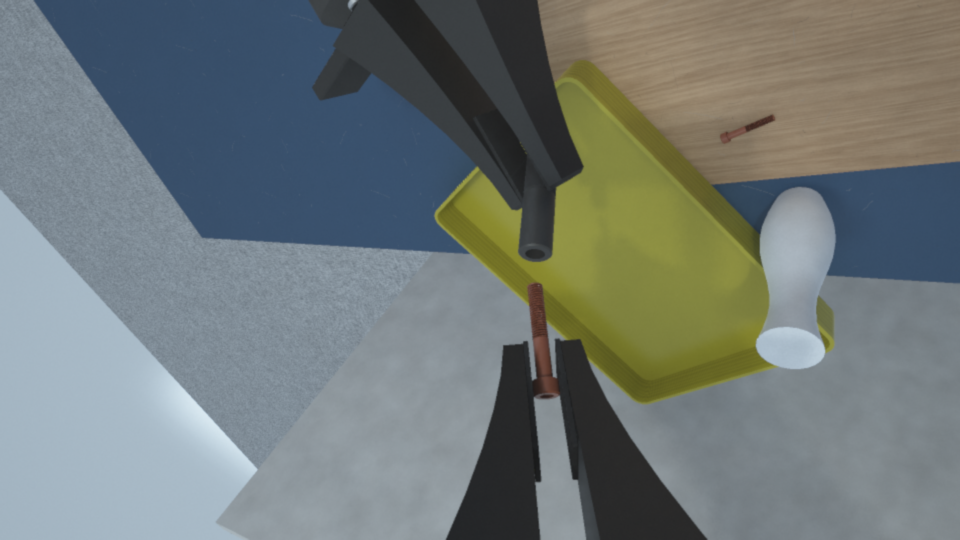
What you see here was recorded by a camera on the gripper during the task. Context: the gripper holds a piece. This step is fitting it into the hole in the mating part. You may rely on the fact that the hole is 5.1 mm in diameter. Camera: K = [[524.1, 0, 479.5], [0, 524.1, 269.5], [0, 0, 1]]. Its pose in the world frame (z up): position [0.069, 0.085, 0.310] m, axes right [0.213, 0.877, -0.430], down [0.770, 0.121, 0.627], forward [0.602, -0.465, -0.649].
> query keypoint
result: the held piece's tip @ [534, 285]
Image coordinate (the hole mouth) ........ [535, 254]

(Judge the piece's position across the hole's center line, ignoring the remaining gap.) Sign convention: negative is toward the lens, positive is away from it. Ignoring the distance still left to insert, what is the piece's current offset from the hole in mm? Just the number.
1

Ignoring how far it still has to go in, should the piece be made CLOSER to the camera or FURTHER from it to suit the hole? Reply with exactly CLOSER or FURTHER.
CLOSER
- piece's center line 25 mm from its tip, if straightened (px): [527, 381]

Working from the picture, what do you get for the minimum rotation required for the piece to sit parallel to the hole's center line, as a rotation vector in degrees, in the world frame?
[8, -3, -3]
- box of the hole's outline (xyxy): [525, 249, 544, 259]

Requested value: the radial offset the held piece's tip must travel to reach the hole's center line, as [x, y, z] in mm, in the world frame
[-1.0, -0.2, 0.4]
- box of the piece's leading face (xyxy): [526, 282, 542, 289]
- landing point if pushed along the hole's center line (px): [536, 256]

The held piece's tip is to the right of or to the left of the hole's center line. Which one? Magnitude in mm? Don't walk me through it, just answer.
right, 1 mm

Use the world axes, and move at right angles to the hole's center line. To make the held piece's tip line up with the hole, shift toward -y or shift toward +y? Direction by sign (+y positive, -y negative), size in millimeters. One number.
0
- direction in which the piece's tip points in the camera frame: [-0.05, -0.87, 0.49]

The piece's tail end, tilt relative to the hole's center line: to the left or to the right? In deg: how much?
right, 9 degrees
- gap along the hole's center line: 9 mm

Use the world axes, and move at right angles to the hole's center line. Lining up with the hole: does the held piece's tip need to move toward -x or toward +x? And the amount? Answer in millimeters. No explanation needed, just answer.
-x, 1 mm

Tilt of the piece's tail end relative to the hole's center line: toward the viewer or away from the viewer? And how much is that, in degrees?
0 degrees

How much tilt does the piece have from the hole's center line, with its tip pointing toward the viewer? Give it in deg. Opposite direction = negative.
0
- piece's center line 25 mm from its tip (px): [545, 381]
